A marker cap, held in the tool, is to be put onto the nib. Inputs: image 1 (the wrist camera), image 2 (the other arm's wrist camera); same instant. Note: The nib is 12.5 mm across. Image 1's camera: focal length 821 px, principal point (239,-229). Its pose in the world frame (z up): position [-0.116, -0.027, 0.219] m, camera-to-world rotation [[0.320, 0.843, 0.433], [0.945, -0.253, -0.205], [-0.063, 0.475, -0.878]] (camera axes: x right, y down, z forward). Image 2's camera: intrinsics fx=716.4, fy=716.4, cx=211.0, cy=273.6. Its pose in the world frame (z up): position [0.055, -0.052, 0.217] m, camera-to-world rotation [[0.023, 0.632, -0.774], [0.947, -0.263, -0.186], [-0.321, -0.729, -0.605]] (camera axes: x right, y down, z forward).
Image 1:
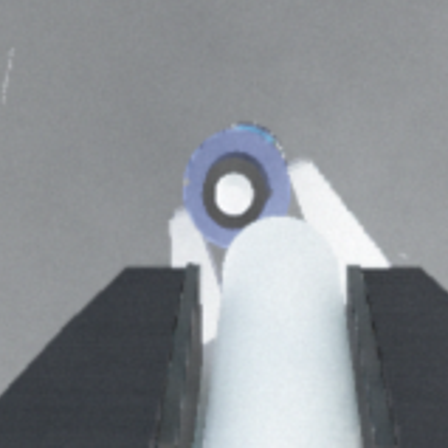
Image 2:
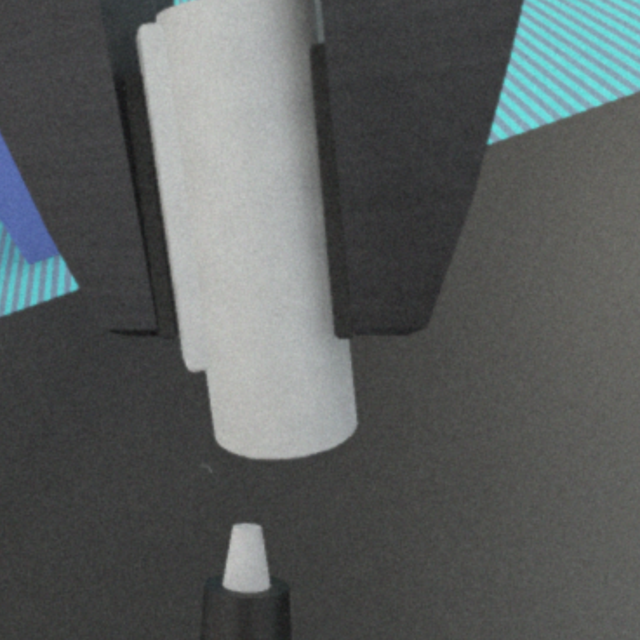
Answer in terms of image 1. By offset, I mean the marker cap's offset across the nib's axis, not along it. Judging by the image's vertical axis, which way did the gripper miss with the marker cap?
Down

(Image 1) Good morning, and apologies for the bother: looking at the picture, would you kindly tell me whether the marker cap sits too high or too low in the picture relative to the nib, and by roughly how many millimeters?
Too low, by 8.8 mm

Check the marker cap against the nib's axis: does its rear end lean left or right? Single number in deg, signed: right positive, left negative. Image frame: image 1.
-1

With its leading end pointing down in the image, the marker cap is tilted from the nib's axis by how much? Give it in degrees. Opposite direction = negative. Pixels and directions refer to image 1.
-21

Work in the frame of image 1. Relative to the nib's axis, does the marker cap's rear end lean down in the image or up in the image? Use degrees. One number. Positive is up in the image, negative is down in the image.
-21

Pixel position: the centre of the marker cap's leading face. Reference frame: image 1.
(281,274)

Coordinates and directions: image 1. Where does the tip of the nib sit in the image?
(232,198)

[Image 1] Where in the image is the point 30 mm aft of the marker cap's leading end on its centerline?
(282,434)

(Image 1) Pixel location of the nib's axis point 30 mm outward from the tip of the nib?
(222,220)

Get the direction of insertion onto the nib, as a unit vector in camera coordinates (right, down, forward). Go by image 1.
[0.03, 0.38, 0.92]

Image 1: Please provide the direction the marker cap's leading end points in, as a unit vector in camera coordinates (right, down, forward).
[0.05, 0.03, 1.00]

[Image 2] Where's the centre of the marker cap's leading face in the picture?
(285,428)

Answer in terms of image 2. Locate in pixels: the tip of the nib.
(247,526)

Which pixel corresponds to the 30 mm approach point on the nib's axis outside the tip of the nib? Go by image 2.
(249,303)

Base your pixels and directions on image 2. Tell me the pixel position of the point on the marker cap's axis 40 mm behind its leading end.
(244,90)

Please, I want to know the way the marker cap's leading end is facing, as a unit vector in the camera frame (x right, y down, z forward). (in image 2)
[0.13, 0.97, 0.19]

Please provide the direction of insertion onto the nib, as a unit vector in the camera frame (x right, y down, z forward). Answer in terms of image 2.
[-0.02, 0.99, -0.14]

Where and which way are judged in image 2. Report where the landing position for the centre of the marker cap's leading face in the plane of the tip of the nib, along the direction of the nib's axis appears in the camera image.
(284,547)

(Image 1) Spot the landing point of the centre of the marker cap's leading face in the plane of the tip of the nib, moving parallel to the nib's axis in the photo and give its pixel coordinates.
(280,258)

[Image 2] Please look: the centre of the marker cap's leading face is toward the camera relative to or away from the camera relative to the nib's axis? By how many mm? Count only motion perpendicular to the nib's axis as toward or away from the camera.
Toward, 10.8 mm

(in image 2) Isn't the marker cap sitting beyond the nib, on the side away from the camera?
No
